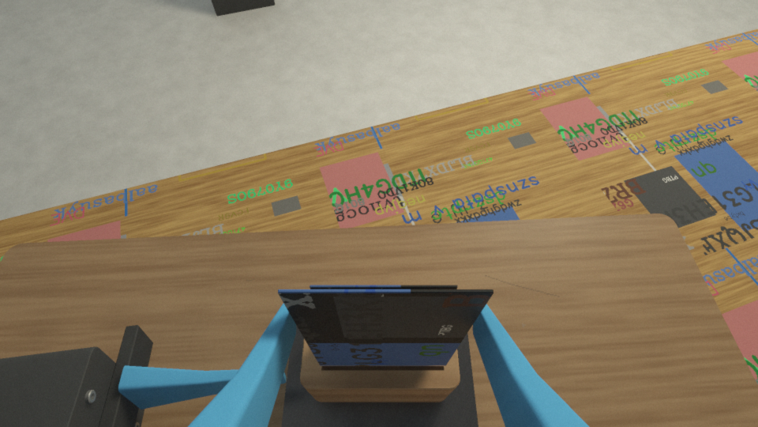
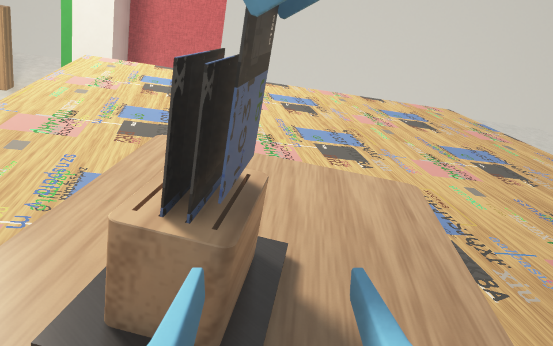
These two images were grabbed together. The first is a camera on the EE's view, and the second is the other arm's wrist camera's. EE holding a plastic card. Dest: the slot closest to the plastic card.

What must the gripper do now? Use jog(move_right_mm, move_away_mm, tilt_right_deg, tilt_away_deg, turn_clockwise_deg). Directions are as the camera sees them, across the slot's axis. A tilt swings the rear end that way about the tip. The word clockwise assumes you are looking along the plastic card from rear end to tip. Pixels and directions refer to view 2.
jog(-0.3, 0.1, 0, 0, 0)
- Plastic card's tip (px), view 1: [382, 364]
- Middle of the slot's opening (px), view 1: [382, 368]
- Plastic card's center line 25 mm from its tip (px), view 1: [383, 350]
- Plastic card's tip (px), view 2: [238, 175]
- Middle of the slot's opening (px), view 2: [234, 197]
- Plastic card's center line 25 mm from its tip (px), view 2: [248, 111]
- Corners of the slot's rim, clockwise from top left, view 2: [246, 174], [250, 175], [217, 229], [212, 228]
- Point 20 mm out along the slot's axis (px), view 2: [242, 148]
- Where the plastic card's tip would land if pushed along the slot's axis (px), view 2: [235, 197]
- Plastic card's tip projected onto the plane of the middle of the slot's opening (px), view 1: [382, 368]
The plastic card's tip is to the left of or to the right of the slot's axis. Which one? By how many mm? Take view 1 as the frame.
0 mm
